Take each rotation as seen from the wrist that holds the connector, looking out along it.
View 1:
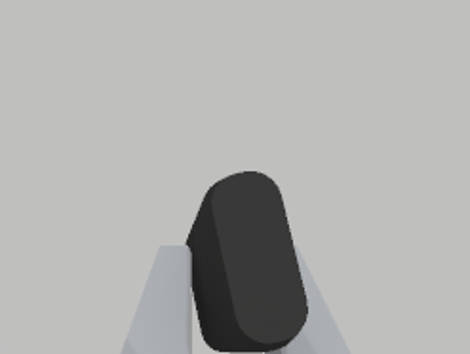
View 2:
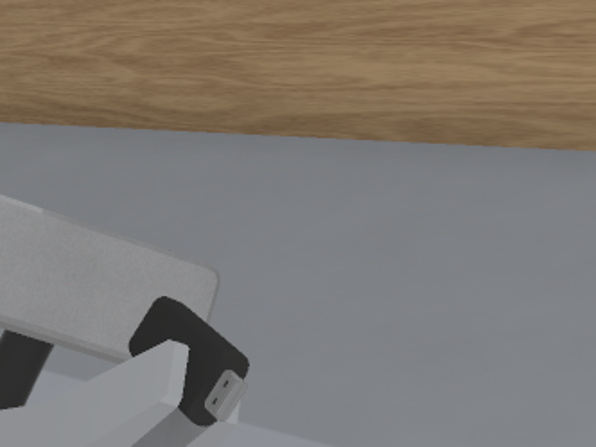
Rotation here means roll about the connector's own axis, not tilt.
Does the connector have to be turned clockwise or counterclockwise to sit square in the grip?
Clockwise

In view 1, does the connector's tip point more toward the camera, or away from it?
Away

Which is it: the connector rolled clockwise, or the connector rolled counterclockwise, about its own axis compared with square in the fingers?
Counterclockwise

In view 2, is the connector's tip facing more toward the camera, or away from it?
Toward
